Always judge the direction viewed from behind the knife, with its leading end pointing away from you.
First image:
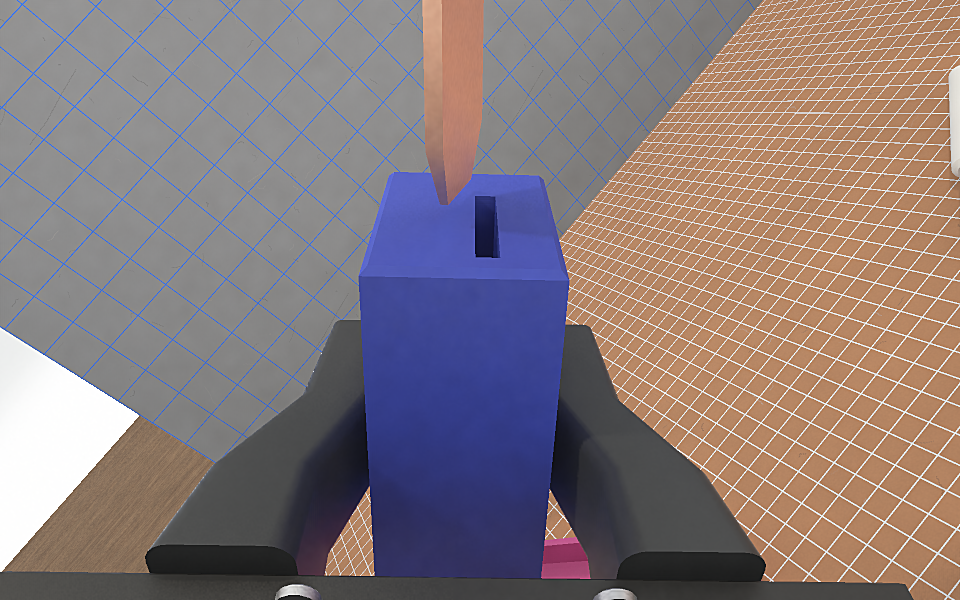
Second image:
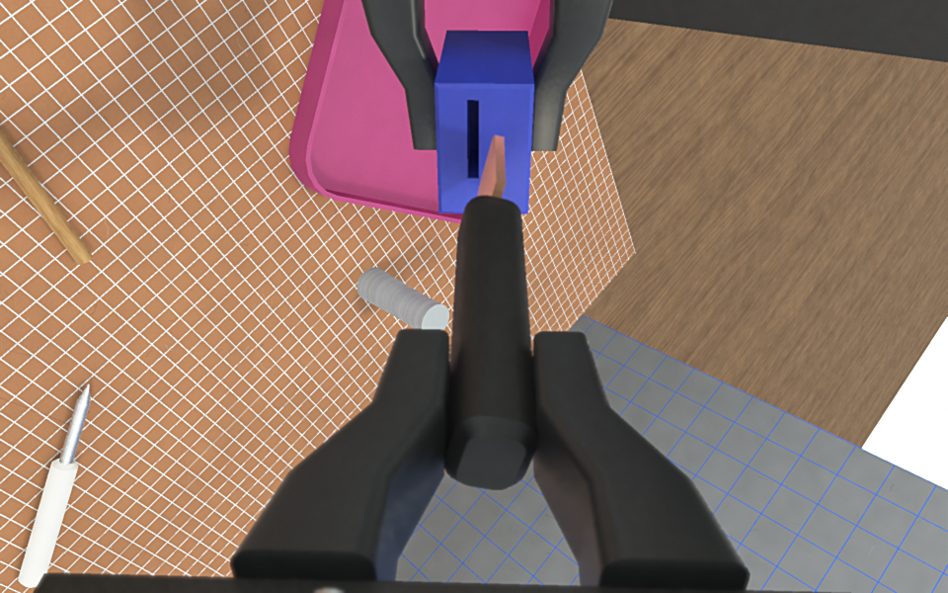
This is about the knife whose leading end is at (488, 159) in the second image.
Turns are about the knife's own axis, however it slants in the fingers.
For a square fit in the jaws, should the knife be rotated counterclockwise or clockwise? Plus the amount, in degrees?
counterclockwise, 14°
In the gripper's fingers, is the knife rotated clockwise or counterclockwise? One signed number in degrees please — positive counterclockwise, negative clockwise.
-14
